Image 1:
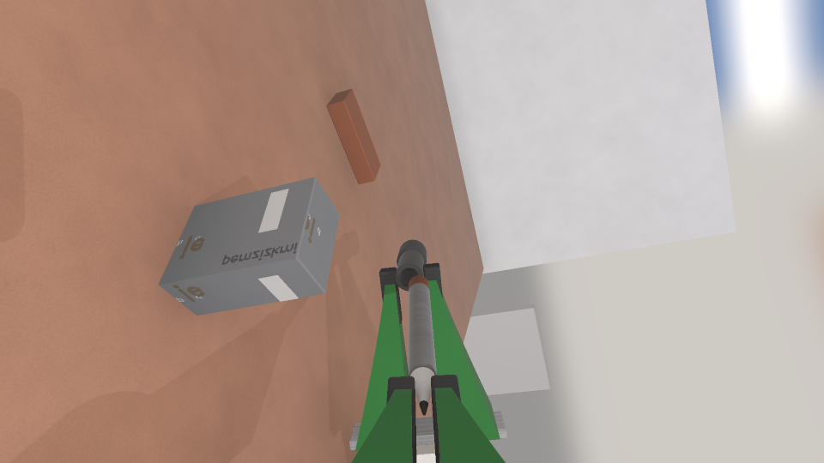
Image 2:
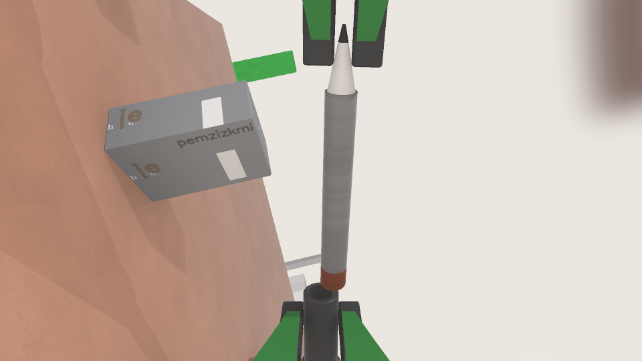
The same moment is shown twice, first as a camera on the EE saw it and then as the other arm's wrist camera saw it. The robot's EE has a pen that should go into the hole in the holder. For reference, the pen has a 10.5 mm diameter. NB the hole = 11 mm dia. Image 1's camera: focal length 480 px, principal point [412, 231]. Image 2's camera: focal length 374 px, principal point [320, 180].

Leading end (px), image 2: [332, 283]

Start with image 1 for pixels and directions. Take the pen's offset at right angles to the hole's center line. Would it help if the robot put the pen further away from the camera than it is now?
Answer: No

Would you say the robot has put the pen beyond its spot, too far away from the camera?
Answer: Yes
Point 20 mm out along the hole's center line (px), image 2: [321, 250]
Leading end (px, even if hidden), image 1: [418, 283]
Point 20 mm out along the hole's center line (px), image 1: [407, 287]
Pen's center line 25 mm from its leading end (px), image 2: [335, 234]
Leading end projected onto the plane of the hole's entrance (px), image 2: [332, 295]
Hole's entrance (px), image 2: [321, 291]
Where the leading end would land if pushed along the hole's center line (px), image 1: [418, 280]
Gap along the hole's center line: 6 mm

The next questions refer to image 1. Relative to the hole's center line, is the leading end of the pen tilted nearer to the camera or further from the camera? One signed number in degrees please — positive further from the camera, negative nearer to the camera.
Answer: -9

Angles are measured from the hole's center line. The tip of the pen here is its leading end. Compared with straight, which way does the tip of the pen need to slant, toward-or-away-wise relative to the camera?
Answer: Away from the camera
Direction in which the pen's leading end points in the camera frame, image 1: [0.00, -0.32, 0.95]
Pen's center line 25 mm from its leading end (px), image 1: [419, 306]
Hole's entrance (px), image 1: [409, 277]

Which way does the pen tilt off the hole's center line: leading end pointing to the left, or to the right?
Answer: Left

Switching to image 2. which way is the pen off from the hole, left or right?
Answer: right

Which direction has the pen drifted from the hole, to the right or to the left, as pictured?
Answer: It has drifted to the right.
